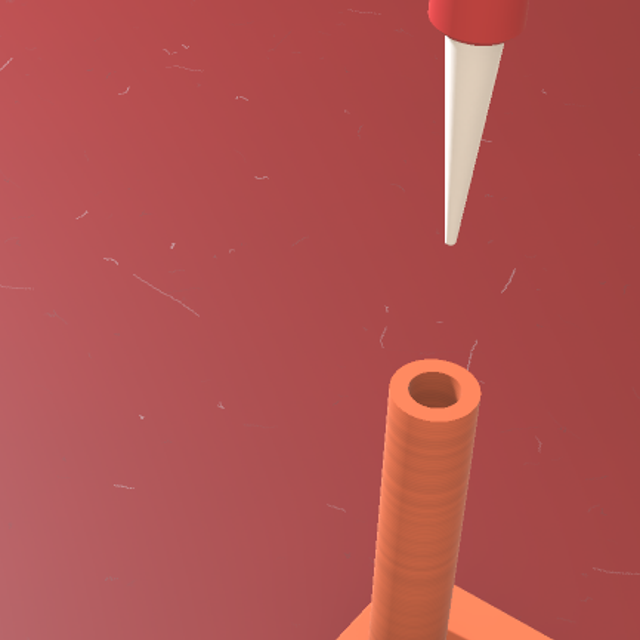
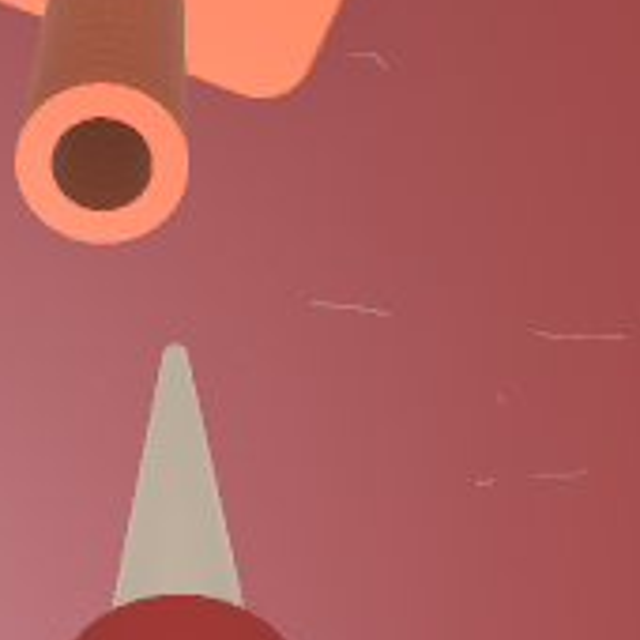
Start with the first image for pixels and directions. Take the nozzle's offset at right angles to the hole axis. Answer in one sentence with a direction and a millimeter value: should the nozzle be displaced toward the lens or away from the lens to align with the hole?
It should be displaced 7.4 mm away from the lens.

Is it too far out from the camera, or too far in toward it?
Too far in toward the camera, 7.4 mm.
